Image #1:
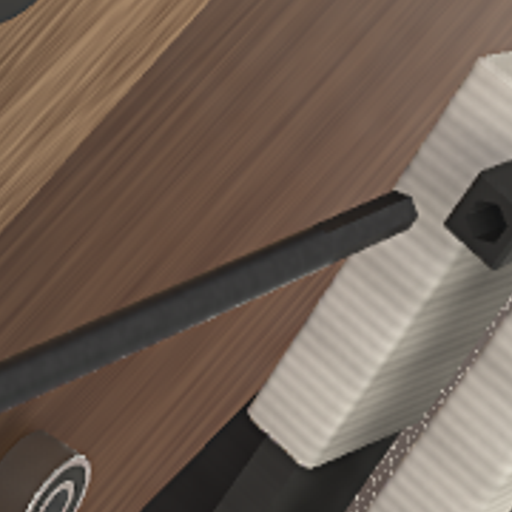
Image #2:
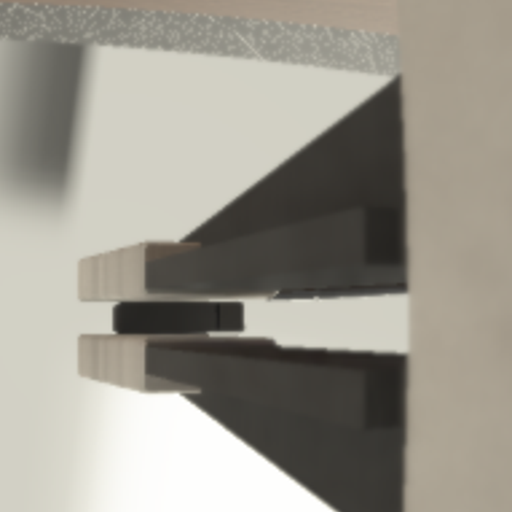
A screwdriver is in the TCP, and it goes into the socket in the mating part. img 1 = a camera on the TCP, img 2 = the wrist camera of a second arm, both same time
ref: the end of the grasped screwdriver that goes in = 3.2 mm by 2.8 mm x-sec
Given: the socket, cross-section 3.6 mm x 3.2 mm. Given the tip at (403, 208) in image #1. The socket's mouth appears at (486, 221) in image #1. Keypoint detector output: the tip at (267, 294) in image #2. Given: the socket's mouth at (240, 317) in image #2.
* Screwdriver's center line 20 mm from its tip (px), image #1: (223, 288)
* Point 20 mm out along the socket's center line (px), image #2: (336, 317)
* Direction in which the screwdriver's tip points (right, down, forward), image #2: [-1.00, 0.06, -0.02]
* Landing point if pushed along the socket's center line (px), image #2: (241, 294)
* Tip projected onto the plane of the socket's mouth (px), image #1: (438, 195)

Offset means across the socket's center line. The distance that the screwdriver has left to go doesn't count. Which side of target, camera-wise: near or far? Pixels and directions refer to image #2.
Near.

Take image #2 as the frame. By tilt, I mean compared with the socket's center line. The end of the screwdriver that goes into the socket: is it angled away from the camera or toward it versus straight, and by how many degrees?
Away from the camera, 9°

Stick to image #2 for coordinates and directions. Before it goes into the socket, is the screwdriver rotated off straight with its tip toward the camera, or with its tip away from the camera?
It's rotated with its tip away from the camera.

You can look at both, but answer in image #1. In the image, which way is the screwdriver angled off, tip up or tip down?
Tip up

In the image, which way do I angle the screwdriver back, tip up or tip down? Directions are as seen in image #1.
Tip down
